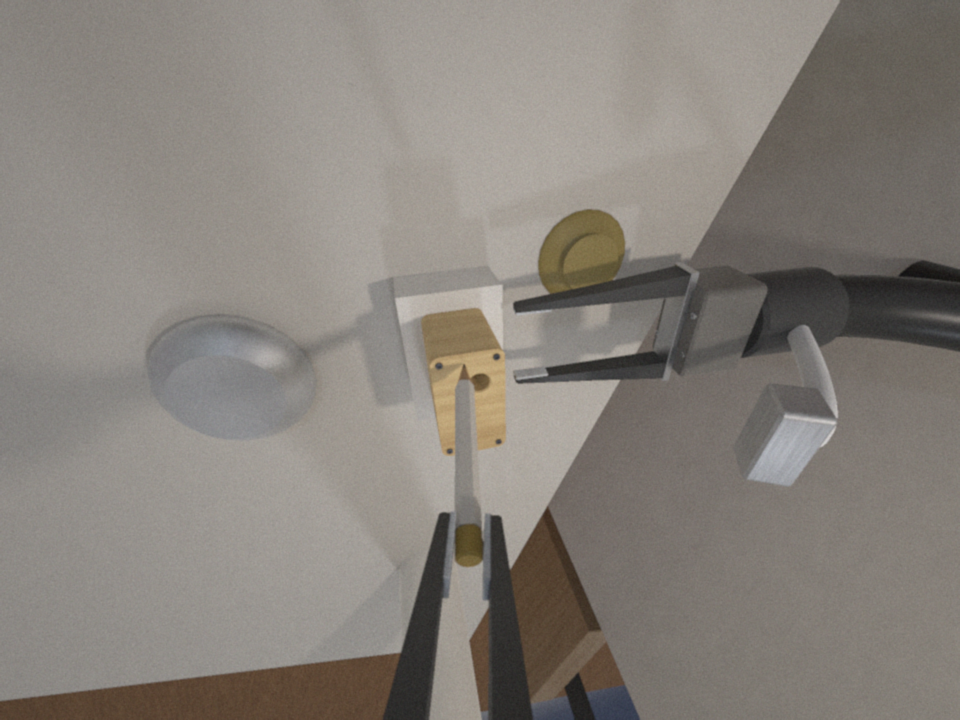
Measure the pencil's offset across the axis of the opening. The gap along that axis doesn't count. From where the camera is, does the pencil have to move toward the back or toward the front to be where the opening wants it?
back
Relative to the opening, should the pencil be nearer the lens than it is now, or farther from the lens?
Farther
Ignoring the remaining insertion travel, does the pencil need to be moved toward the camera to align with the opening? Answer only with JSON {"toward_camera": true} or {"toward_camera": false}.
{"toward_camera": false}
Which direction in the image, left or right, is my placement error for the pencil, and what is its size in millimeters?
Left, 5 mm
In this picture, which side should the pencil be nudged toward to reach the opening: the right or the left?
It should be nudged toward the right.
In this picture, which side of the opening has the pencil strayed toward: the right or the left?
It has strayed toward the left.
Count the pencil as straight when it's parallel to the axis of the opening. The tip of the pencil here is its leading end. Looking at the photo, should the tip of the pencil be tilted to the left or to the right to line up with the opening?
To the left.
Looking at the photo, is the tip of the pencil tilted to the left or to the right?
To the right.
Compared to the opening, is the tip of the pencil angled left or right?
Right.
